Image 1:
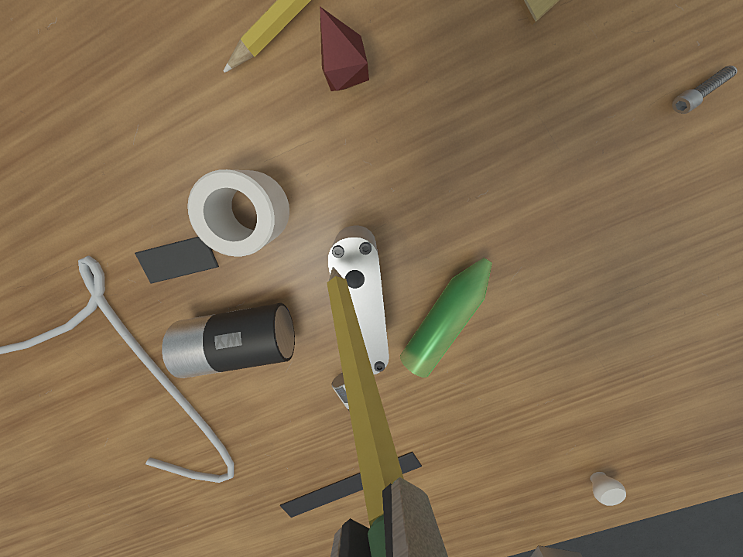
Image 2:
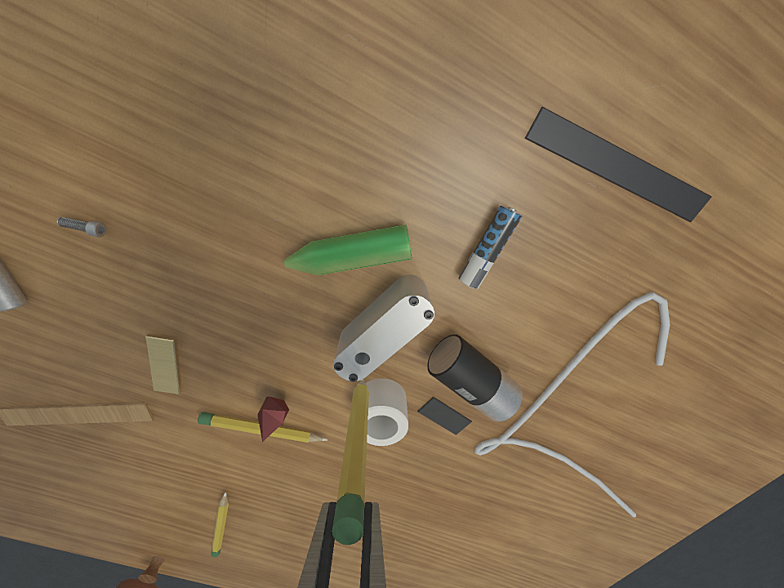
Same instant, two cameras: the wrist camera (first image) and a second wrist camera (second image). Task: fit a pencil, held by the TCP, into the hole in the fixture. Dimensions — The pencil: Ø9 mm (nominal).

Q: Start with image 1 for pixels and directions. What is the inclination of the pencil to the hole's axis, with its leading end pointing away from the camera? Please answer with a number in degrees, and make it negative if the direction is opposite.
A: -9

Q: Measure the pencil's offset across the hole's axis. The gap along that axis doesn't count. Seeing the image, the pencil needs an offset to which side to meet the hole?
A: The right

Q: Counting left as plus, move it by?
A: -11 mm

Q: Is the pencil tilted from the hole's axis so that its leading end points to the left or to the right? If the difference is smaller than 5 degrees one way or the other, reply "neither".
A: Left

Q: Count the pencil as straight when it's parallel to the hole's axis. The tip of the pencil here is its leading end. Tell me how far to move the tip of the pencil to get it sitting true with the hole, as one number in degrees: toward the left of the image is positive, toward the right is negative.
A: -13°

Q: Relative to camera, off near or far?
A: Near

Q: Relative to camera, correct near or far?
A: Far
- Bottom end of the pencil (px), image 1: (333, 267)
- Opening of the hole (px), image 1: (354, 279)
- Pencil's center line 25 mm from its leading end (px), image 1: (340, 299)
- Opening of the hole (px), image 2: (362, 358)
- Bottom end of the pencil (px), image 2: (362, 379)
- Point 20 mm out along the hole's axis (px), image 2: (360, 380)
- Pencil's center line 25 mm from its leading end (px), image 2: (360, 399)
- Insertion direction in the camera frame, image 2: [0.00, -0.41, 0.91]
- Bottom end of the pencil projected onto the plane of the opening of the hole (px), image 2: (363, 374)
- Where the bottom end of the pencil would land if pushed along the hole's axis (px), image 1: (334, 264)
